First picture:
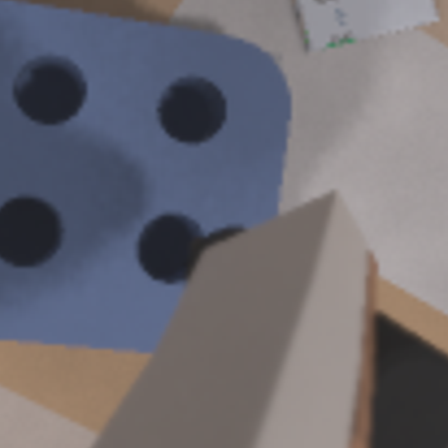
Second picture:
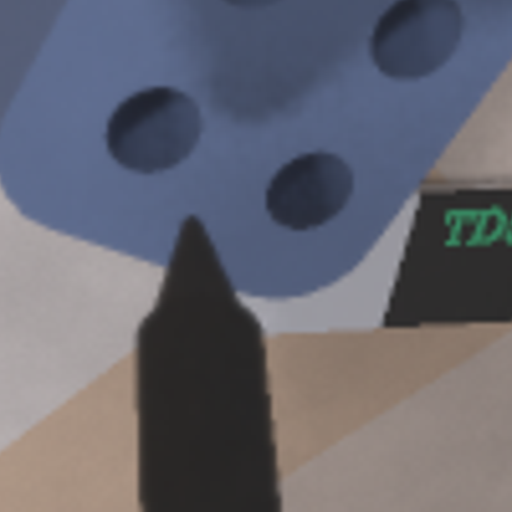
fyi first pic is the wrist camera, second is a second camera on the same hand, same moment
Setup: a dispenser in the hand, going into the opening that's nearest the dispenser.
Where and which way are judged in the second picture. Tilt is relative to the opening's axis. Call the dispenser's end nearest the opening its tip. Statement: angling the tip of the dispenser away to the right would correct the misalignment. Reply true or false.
false
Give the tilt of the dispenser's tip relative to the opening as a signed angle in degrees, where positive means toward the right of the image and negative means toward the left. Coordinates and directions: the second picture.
+13°
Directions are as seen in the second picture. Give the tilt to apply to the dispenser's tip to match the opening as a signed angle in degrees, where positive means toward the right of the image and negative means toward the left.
-13°
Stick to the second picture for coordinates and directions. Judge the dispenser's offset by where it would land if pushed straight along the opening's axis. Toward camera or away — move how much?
1.6 mm toward the camera.
